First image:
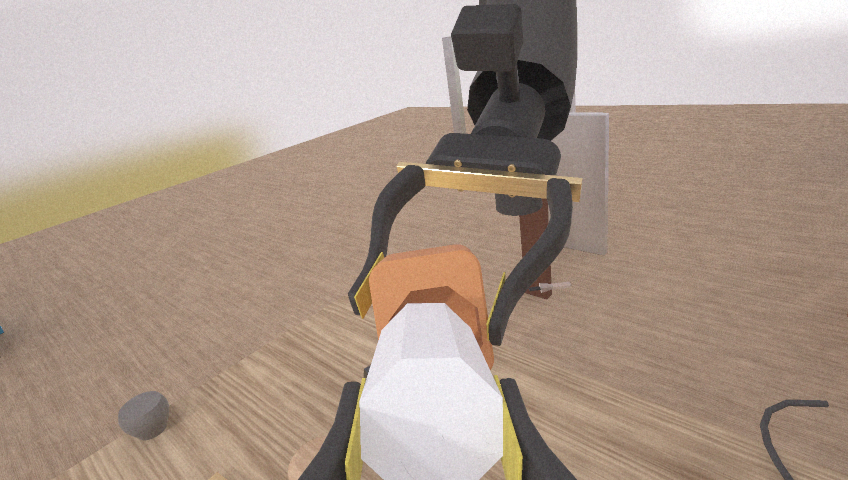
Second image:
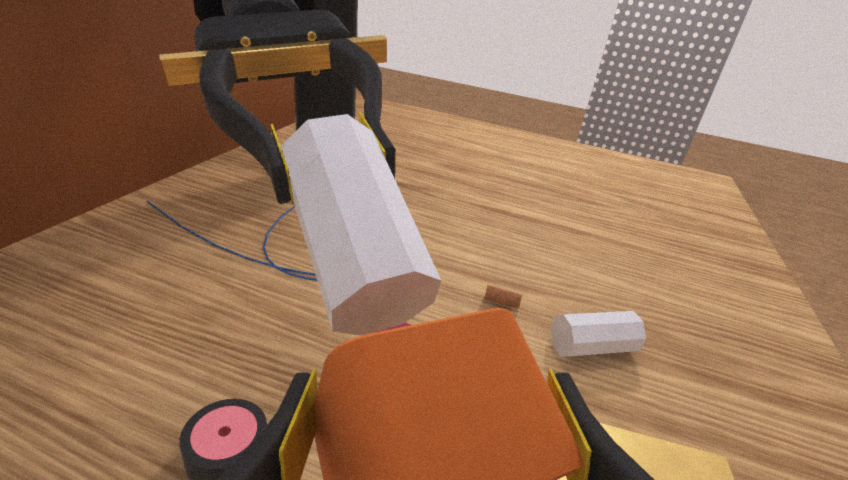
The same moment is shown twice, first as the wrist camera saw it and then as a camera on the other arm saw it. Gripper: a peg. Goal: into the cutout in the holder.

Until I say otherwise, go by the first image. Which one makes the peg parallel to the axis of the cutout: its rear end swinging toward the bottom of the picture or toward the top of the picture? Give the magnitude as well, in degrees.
0 degrees
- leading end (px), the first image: (426, 347)
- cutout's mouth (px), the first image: (435, 332)
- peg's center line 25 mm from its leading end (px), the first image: (427, 367)
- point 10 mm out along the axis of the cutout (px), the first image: (435, 338)
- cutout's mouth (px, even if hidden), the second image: (397, 376)
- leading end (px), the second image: (386, 306)
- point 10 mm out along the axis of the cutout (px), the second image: (387, 345)
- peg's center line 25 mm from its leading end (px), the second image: (363, 243)
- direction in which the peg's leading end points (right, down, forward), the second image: [0.36, 0.78, -0.50]
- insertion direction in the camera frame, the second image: [0.33, 0.79, -0.52]
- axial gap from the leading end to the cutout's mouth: 23 mm
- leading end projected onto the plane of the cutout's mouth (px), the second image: (409, 373)
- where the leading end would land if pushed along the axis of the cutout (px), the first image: (427, 332)
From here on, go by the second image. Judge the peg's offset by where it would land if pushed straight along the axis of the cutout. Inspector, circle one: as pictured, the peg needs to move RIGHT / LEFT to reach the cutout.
Left
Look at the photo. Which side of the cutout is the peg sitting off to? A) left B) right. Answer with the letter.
B
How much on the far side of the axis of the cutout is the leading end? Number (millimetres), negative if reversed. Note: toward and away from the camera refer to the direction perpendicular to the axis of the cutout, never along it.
1
